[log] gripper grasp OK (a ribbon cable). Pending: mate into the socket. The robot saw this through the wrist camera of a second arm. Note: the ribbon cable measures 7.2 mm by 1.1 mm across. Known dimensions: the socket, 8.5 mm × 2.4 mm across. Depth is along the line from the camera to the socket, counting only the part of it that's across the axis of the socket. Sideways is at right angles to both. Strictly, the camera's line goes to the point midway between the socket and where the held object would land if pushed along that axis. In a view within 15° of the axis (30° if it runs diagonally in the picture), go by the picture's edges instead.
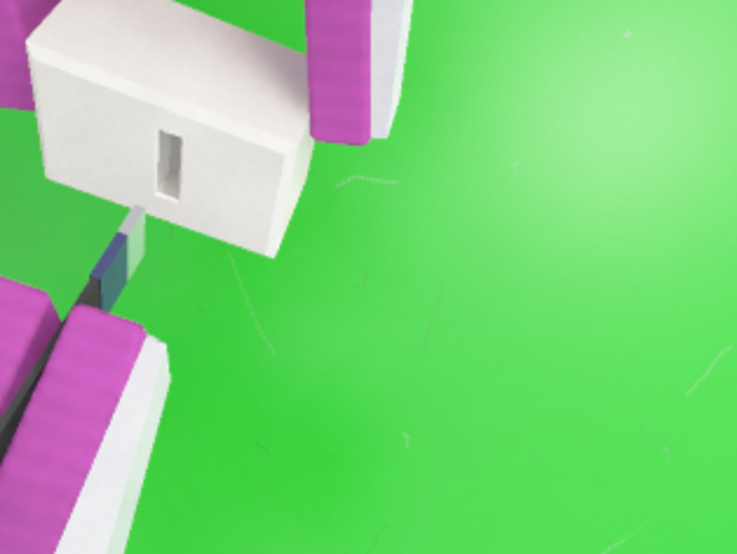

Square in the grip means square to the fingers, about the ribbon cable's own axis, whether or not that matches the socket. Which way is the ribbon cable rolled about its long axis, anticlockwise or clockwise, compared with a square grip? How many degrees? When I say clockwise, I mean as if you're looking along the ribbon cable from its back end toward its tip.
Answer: 0 degrees

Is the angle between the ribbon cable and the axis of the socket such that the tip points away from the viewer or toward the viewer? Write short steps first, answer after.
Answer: Tip at [139, 230]
20 mm back along its center line: [46, 381]
If it were straight, that would be at [53, 380]
The difference has a component of 4.6 px away from the viewer
At about 5.31 px/mm, that's 4.6 / 5.31 = 0.9 mm
Its back end leans asin(0.9 / 20) = 3° that way, so its tip points toward the viewer
Answer: toward

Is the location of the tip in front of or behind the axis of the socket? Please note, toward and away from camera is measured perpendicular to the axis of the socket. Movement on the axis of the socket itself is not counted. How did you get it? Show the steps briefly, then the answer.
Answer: Tip at [139, 230], socket at [168, 167]
Gap along the axis ≈ 7.7 mm
Pushed straight in, it lands at [166, 183]
Its miss has a component of 14.4 px away from the viewer
Scale that way ≈ 6.47 px/mm
Offset = 14.4 / 6.47 = 2.2 mm
Answer: behind

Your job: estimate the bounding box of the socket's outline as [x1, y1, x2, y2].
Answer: [156, 130, 180, 201]
